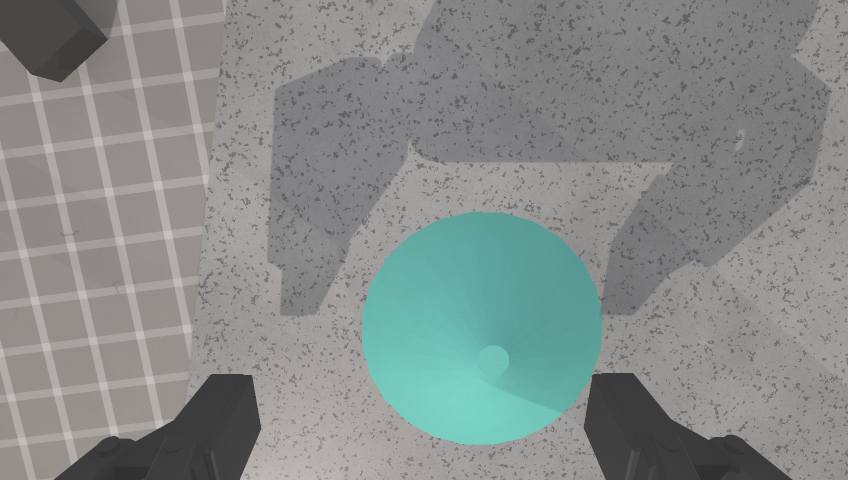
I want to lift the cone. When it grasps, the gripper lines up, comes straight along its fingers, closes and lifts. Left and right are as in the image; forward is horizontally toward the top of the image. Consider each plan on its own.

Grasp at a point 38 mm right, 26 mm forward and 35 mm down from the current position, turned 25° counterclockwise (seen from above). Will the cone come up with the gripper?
No

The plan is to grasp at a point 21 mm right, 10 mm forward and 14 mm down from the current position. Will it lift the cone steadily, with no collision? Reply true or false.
false

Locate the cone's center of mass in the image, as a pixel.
(484, 339)
